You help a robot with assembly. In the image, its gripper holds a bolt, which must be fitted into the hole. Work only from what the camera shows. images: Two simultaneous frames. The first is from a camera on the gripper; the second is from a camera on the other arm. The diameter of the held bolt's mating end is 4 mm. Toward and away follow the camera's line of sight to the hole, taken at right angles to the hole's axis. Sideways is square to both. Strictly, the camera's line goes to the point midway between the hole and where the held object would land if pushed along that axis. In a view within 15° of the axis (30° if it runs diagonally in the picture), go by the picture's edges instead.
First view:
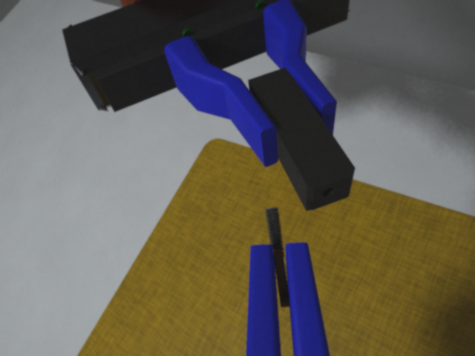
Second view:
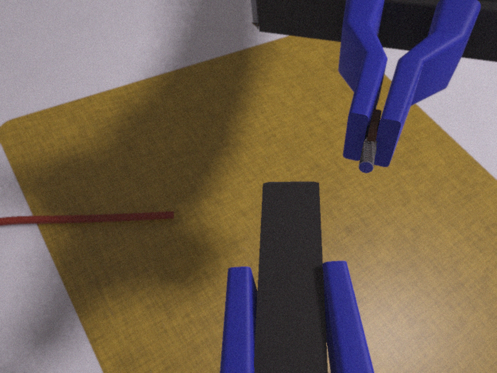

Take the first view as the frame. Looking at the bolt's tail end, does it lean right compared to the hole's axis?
No
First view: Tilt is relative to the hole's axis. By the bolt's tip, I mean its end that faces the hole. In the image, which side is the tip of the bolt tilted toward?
Right
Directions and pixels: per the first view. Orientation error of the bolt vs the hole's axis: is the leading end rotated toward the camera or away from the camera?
Toward
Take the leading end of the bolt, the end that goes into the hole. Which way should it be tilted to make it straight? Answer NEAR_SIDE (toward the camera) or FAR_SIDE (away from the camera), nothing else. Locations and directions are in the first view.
FAR_SIDE
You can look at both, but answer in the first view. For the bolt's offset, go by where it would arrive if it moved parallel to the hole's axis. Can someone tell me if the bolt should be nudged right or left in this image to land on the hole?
It should be nudged right.
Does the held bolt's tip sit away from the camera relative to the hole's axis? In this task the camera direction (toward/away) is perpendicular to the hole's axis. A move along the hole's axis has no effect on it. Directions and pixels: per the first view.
No
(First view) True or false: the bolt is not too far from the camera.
True
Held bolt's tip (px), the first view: [271, 208]
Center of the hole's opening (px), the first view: [328, 192]
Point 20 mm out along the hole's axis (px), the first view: [362, 249]
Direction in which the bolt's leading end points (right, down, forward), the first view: [-0.11, -0.95, 0.28]
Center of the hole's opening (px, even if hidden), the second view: [295, 190]
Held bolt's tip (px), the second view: [365, 167]
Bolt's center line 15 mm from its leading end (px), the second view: [371, 140]
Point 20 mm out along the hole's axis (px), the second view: [294, 137]
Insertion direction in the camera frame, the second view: [-0.07, 0.83, -0.55]
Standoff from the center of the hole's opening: 3 mm
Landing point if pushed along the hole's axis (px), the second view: [366, 175]
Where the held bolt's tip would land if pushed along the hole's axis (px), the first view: [268, 201]
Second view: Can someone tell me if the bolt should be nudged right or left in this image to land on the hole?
It should be nudged left.
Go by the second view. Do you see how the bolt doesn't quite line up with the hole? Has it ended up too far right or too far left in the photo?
It's ended up too far right.
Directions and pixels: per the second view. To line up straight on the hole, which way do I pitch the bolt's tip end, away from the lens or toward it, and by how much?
Away from the lens, 21°
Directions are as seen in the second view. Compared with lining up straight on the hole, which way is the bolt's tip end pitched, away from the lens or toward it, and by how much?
Toward the lens, 21°
